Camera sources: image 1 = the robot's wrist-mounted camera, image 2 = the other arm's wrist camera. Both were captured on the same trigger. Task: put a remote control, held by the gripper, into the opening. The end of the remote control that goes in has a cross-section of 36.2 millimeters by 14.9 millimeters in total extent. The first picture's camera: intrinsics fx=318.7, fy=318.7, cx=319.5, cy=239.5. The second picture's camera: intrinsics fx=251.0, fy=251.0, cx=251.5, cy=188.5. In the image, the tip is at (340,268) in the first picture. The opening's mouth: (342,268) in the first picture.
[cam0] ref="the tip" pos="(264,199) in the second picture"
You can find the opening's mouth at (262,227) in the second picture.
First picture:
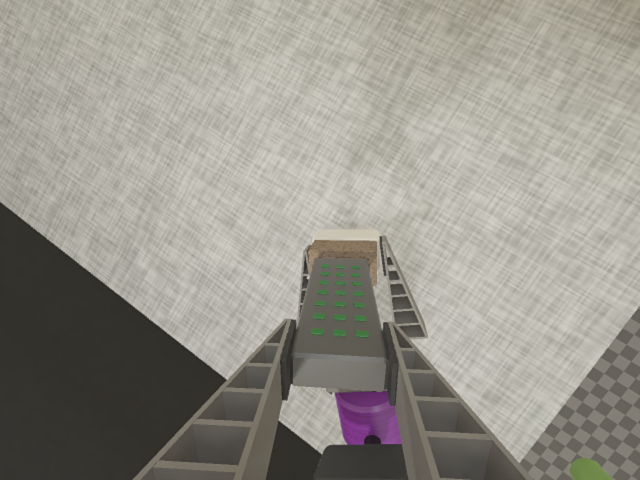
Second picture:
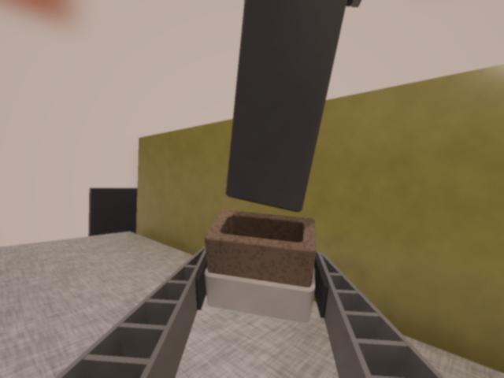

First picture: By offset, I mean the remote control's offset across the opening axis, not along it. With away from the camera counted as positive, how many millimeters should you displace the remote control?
6 mm
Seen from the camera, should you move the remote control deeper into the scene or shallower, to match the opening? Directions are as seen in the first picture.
Deeper
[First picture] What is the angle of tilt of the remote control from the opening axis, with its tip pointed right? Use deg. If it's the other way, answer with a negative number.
-5
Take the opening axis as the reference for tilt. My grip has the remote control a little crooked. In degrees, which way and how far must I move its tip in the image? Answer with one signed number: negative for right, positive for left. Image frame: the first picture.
-5°
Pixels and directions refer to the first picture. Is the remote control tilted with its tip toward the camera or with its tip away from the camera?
It's tilted 6° with its tip away from the camera.
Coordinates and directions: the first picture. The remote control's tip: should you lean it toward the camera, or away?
toward
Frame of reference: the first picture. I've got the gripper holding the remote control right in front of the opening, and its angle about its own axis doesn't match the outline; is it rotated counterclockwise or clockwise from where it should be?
It's rotated 4° clockwise from where it should be.
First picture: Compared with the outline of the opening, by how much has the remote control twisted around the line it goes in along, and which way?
Clockwise, 4°.
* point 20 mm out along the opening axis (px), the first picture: (339,282)
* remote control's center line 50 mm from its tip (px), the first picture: (339,303)
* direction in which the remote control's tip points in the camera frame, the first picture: [0.07, -0.29, 0.95]
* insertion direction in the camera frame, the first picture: [0.17, -0.37, 0.91]
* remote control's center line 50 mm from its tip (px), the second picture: (282,88)
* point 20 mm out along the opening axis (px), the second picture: (263,188)
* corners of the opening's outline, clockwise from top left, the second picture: (228,214), (303,222), (303,242), (218,232)
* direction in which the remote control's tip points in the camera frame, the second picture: [-0.13, 0.93, 0.34]
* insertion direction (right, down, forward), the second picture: [0.00, 0.92, 0.40]
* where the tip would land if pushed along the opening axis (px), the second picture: (264,220)
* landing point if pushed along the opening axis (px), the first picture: (342,260)
